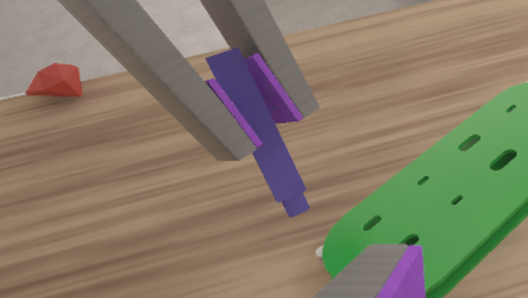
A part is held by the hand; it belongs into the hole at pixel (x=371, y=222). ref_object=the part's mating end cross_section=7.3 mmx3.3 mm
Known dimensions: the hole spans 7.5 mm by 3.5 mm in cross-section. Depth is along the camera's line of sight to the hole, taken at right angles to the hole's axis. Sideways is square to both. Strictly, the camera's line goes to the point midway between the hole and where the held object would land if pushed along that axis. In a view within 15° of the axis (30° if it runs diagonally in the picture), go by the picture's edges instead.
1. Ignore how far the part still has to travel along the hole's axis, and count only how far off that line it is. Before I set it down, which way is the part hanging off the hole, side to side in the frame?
Left
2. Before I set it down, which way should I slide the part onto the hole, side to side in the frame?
Right
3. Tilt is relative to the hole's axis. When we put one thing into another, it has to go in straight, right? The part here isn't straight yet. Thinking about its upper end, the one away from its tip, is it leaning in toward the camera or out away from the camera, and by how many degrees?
Out away from the camera, 27.3 degrees.
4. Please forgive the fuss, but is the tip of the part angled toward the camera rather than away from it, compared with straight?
Yes
